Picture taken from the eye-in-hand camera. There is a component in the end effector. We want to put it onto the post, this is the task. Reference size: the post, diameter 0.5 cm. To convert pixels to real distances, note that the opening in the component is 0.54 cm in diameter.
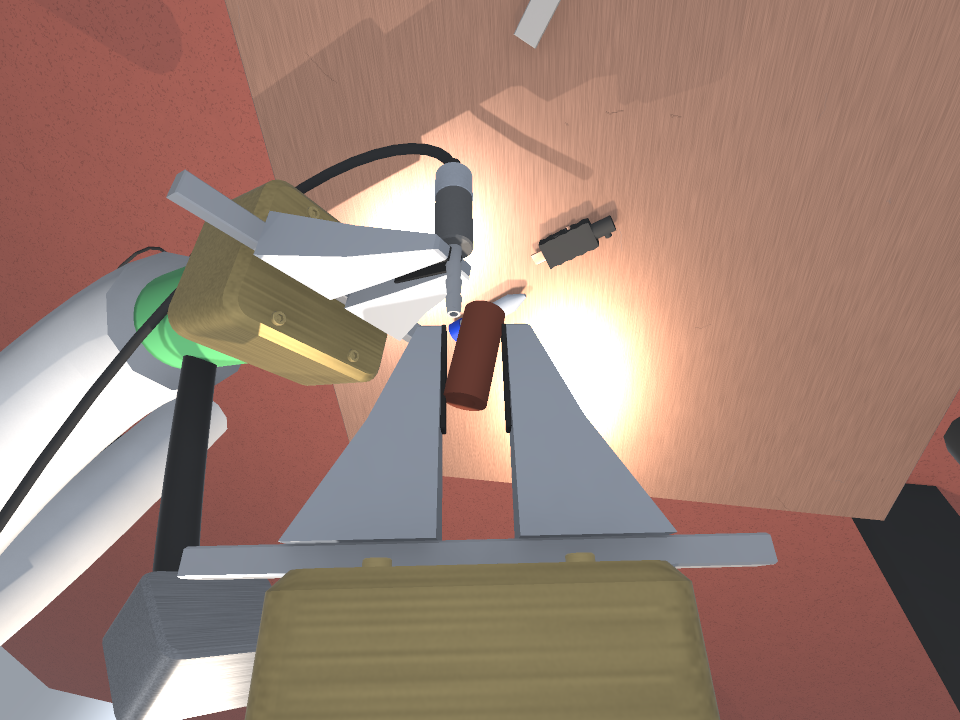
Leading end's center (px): (485, 311)
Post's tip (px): (453, 314)
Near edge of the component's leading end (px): (485, 300)
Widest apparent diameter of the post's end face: 13 px
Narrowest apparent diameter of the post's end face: 7 px
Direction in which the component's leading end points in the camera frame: [0.20, -0.87, 0.45]
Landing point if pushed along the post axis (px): (484, 292)
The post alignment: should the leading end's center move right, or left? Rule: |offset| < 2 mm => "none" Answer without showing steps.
Left
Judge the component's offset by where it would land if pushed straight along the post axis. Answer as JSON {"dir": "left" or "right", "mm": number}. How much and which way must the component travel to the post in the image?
{"dir": "left", "mm": 8.8}
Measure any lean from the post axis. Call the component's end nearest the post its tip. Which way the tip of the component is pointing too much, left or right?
It points too much to the right.
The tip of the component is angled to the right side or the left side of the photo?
It is angled to the right side.
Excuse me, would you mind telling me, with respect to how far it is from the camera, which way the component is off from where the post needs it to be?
Too near the camera
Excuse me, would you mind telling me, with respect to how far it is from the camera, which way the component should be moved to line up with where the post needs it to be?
Farther from the camera
